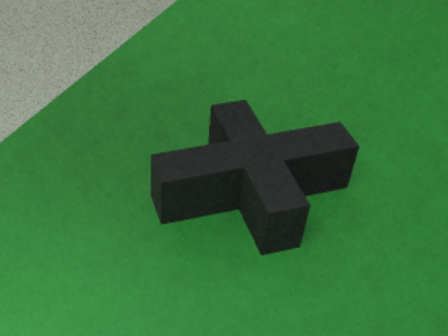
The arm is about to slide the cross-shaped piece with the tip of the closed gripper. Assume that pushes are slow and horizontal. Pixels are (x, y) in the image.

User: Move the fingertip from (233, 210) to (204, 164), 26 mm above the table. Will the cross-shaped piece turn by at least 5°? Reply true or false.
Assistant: true
